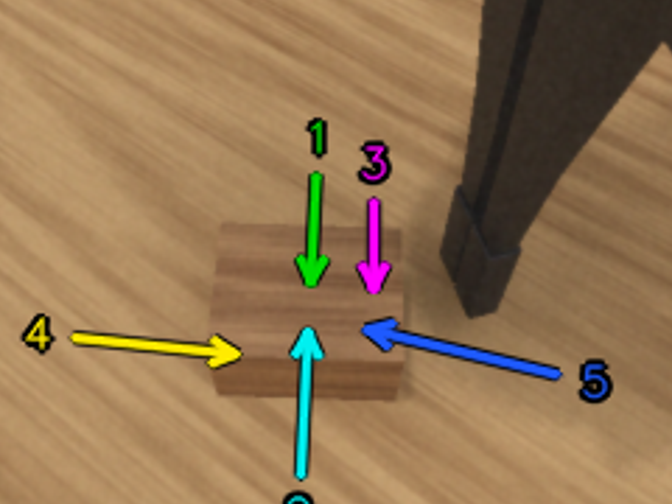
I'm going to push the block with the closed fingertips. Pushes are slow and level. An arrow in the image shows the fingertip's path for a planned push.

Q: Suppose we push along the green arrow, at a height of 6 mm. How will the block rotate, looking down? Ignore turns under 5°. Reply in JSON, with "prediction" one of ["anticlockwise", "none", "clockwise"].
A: {"prediction": "none"}

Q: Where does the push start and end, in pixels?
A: From (316, 176) to (311, 282)
